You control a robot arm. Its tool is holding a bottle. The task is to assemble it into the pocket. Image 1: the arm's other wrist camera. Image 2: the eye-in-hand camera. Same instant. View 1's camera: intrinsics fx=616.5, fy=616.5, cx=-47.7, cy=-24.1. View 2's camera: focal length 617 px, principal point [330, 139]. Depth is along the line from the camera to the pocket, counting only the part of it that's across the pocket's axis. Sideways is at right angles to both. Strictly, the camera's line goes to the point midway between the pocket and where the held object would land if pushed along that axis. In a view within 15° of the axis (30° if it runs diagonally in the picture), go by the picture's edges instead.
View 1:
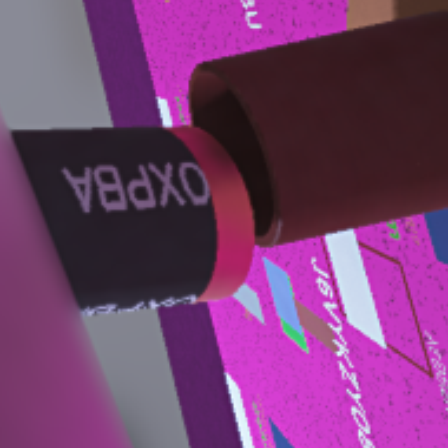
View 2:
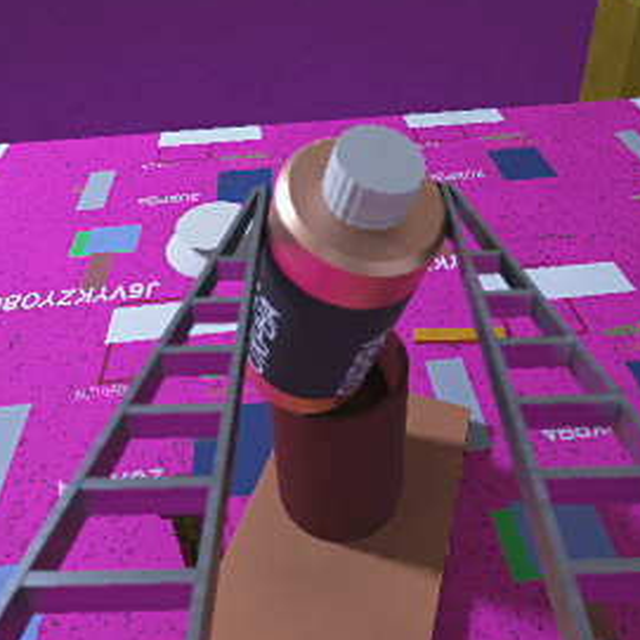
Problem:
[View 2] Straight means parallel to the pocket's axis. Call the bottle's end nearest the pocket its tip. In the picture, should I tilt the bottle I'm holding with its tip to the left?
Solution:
No

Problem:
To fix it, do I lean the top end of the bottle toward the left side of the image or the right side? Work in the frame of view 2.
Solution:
Left side

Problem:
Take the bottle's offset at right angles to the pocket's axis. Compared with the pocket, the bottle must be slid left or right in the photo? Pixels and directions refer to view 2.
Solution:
Right

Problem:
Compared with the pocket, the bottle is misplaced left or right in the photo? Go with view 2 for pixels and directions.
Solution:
Left

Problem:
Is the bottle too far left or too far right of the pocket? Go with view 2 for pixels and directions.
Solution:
left

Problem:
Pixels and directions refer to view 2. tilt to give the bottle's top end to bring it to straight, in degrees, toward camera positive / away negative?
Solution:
-16°

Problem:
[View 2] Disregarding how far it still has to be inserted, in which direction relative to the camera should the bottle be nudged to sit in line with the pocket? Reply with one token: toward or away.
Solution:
away
